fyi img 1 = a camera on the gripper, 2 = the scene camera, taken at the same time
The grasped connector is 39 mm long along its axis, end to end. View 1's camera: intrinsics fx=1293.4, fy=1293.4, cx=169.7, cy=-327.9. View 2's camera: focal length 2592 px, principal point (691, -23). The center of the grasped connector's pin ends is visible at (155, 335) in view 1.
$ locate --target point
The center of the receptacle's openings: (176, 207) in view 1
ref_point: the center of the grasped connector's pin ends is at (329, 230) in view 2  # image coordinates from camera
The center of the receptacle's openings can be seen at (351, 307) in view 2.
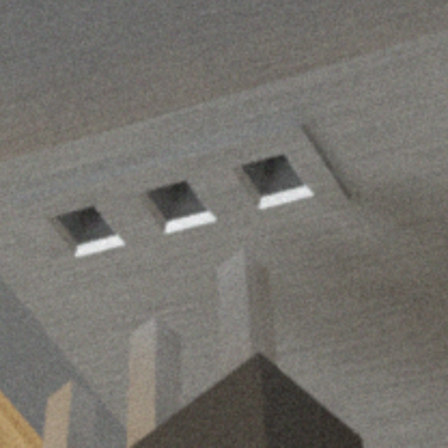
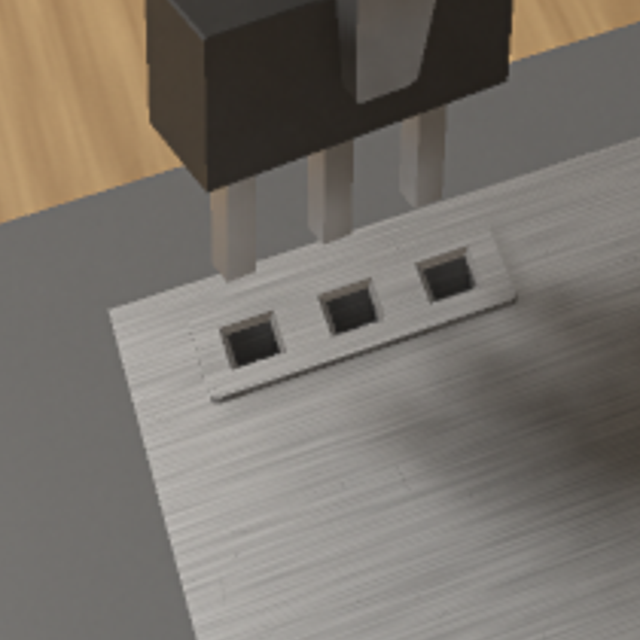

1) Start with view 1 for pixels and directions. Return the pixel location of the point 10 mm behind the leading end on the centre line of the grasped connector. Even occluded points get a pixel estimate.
(154, 420)
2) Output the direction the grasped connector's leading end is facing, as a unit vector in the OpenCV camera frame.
[0.00, -0.31, 0.95]
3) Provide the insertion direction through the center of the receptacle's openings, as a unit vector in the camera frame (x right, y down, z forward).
[0.14, -0.46, 0.88]
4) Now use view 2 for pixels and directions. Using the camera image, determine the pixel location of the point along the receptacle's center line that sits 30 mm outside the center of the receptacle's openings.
(307, 138)
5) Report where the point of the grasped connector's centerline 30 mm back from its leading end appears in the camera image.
(333, 22)
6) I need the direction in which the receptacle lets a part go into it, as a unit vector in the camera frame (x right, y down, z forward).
[0.07, 0.70, 0.71]
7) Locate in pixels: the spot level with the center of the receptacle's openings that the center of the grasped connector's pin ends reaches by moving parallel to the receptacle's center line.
(350, 312)
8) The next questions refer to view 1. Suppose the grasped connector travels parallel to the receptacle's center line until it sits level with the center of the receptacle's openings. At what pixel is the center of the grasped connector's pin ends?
(176, 211)
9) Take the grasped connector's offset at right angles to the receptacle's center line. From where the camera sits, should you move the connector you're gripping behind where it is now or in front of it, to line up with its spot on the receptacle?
In front
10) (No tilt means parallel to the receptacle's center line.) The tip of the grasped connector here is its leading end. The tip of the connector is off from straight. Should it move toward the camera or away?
toward
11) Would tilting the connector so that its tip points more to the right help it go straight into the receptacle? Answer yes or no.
yes
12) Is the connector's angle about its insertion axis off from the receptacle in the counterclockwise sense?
Yes.
